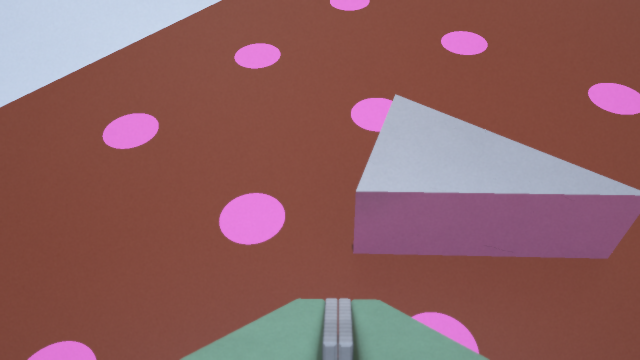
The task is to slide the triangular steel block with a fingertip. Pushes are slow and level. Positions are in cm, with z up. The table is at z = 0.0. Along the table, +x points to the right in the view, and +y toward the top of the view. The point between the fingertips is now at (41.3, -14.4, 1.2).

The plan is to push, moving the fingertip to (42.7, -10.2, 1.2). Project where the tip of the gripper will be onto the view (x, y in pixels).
(384, 183)

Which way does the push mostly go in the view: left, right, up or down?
up

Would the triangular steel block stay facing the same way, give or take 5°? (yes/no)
no

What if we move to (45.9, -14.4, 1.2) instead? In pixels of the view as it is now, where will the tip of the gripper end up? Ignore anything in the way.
(570, 335)
